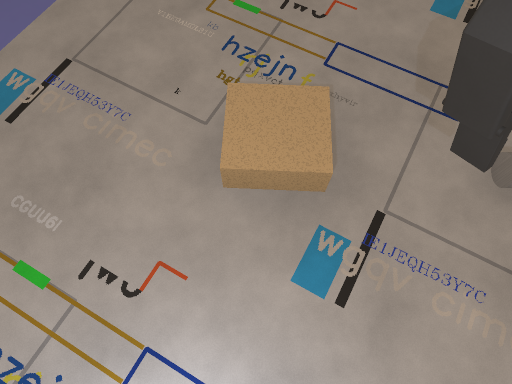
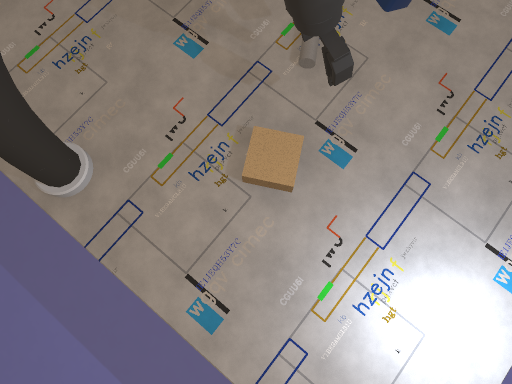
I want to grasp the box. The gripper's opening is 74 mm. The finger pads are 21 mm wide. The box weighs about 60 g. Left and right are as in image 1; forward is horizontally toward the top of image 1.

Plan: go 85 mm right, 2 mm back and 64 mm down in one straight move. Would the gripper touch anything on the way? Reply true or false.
false
